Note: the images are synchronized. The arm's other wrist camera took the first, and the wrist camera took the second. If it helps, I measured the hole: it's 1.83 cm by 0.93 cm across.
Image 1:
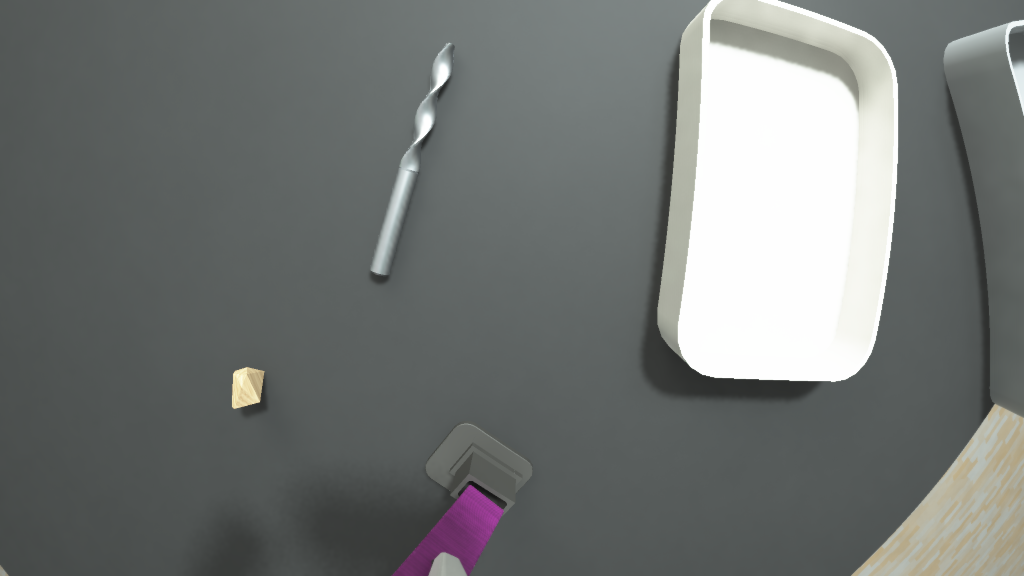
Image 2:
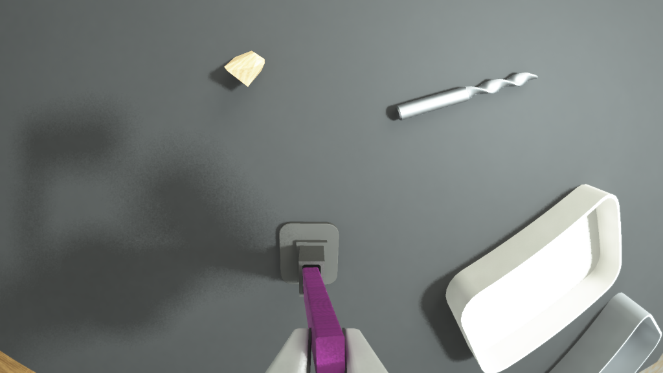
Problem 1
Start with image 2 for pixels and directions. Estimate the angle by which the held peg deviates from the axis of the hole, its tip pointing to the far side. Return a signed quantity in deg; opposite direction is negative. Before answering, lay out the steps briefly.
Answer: Tip at (310, 283)
50 mm back along its center line: (321, 325)
If it were straight, that would be at (310, 353)
The difference has a component of 25.4 px to the near side
At about 1.97 px/mm, that's 25.4 / 1.97 = 12.9 mm
Its rear end leans asin(12.9 / 50) = 15° that way, so its tip points to the far side
Final answer: 15
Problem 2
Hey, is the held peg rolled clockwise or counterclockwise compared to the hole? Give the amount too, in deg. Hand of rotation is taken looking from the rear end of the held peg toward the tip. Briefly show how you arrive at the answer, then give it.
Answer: Across its tip, its midline runs from (303, 283) to (318, 282)
Matched to the hole, that would run from (303, 283) to (318, 283)
So it's rolled about 1° counterclockwise
Final answer: Counterclockwise, 1°
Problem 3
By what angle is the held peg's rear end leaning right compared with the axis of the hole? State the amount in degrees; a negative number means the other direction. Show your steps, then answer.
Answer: Tip at (310, 283)
50 mm back along its center line: (321, 325)
If it were straight, that would be at (310, 353)
The difference has a component of 10.3 px right
At about 2.79 px/mm, that's 10.3 / 2.79 = 3.7 mm
Its rear end leans asin(3.7 / 50) = 4° that way, so its tip points left
Final answer: 4
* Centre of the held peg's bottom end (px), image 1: (481, 504)
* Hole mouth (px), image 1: (482, 499)
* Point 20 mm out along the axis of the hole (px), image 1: (478, 529)
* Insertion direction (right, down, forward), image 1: [0.02, -0.15, 0.99]
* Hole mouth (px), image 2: (311, 279)
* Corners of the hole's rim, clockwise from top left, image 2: (302, 264), (320, 264), (320, 294), (302, 294)
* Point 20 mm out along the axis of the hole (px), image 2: (311, 302)
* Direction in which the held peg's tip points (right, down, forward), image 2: [-0.13, 0.00, 0.99]
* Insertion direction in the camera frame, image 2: [-0.05, -0.26, 0.97]
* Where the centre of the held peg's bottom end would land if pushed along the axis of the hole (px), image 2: (311, 279)
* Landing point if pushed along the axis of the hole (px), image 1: (482, 499)
